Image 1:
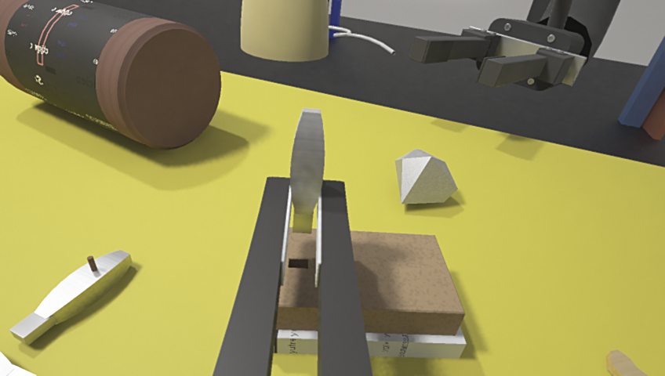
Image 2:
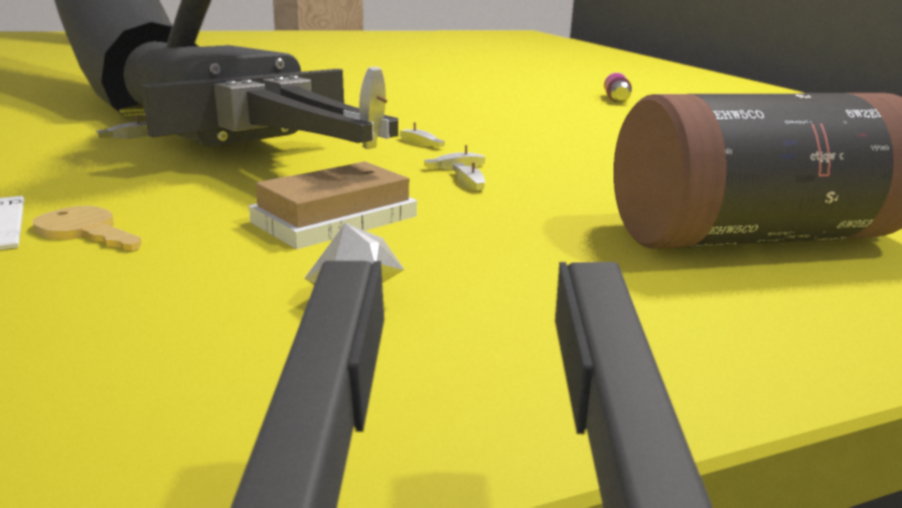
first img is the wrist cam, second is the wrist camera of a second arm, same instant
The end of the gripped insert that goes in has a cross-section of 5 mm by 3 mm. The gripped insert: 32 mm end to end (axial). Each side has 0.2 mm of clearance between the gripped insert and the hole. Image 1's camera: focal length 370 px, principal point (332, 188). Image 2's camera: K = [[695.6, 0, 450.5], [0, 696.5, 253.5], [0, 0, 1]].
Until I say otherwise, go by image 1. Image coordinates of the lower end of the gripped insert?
(302, 230)
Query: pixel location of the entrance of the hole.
(298, 263)
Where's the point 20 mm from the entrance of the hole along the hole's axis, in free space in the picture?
(302, 205)
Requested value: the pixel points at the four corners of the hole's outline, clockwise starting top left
(289, 258), (308, 259), (308, 268), (288, 267)
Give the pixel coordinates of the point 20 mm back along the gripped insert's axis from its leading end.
(307, 159)
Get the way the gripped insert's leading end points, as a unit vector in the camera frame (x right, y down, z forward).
[-0.10, 0.90, 0.43]
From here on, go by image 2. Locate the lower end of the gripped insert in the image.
(369, 147)
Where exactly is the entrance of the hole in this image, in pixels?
(368, 172)
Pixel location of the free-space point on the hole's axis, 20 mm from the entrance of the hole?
(367, 123)
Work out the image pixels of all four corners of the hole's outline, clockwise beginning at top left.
(360, 172), (371, 170), (376, 172), (365, 174)
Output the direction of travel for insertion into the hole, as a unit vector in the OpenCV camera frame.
[-0.04, 0.92, 0.40]
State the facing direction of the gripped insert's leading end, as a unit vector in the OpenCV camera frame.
[-0.12, 0.86, 0.50]
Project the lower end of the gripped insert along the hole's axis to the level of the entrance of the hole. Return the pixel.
(369, 173)
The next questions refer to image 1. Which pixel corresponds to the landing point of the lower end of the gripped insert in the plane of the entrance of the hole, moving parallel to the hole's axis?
(300, 259)
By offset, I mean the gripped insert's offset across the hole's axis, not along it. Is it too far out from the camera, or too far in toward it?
Too far out from the camera, 1 mm.
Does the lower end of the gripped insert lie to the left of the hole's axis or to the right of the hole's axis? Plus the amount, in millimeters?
0 mm
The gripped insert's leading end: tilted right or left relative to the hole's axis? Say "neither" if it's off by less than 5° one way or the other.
neither
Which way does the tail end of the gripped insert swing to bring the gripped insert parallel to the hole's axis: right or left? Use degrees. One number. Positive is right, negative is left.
-1
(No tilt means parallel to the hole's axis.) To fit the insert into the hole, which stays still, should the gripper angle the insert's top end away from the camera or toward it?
Angle the top end 8 degrees toward the camera.
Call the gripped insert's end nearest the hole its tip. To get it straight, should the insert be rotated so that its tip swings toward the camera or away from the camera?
Away from the camera
